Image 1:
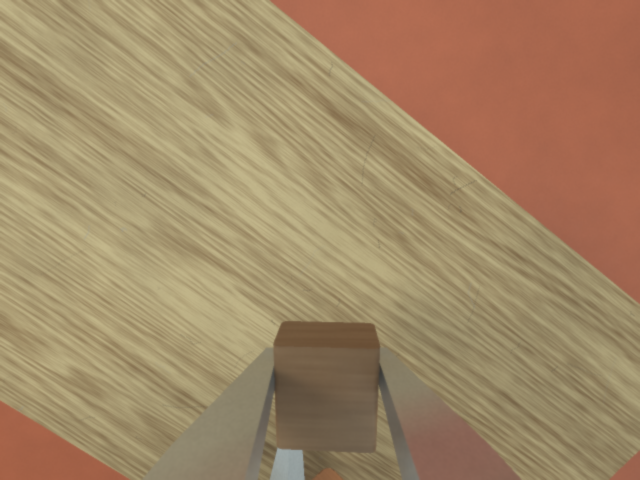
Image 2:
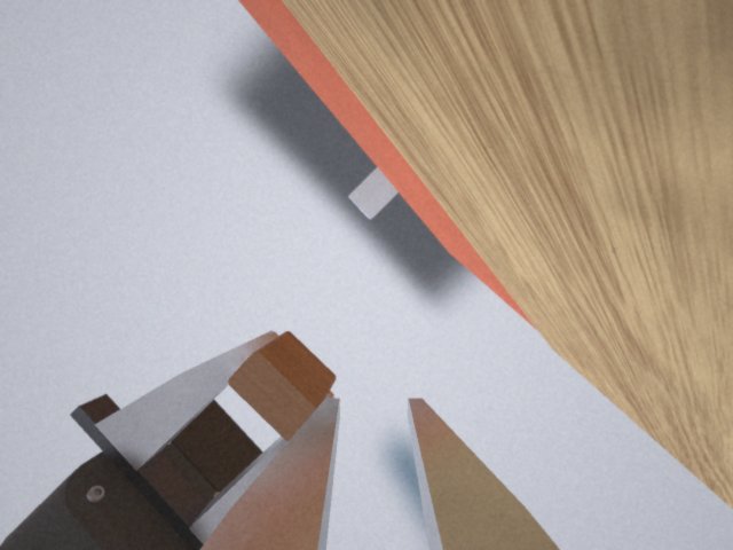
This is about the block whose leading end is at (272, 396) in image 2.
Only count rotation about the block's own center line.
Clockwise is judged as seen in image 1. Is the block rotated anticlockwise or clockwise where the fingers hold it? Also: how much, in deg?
clockwise, 3°
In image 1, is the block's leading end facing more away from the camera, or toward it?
away
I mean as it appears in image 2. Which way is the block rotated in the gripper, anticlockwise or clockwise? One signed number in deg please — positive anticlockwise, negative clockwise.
3
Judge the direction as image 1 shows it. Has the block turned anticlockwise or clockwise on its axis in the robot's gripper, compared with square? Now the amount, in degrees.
clockwise, 3°
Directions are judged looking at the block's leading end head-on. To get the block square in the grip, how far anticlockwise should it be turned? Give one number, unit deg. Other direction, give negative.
-3
